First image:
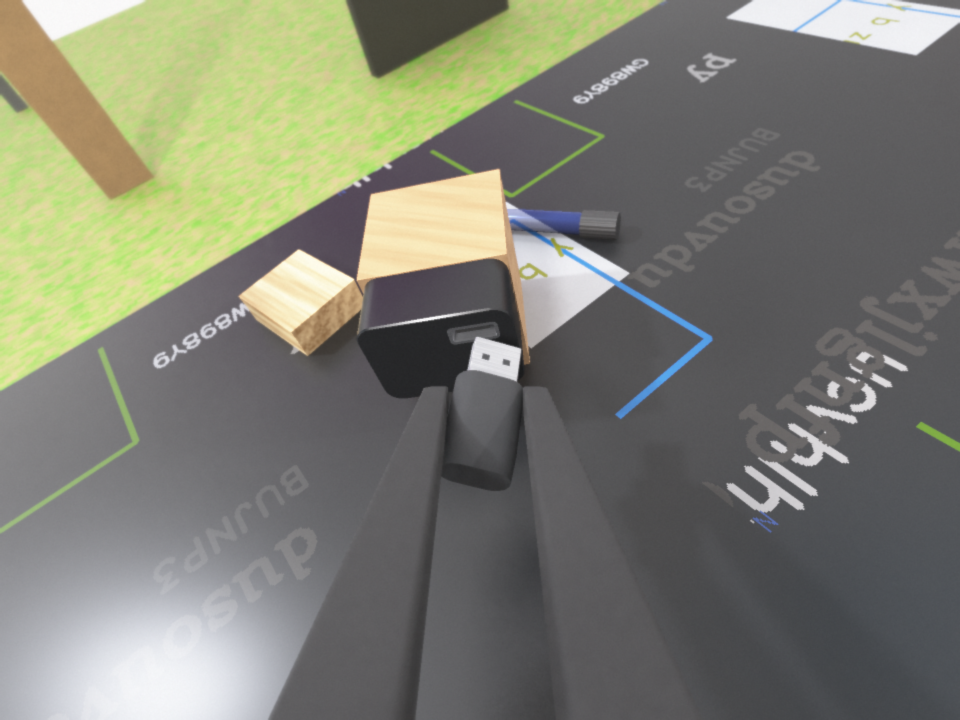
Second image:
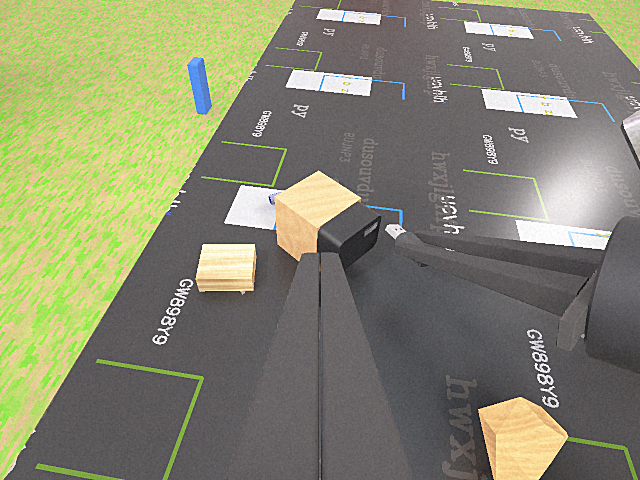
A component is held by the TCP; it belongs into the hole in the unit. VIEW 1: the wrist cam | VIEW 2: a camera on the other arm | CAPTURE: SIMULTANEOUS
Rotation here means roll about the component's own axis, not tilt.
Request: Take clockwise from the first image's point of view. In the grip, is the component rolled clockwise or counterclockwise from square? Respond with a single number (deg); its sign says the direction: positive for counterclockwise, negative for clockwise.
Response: -14
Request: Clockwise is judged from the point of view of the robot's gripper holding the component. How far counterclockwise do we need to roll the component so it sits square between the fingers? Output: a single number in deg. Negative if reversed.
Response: 14
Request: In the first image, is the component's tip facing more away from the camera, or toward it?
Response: away
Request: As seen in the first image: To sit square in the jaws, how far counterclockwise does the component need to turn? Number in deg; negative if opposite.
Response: 14
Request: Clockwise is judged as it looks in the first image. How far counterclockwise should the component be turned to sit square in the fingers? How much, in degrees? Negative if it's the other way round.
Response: 14
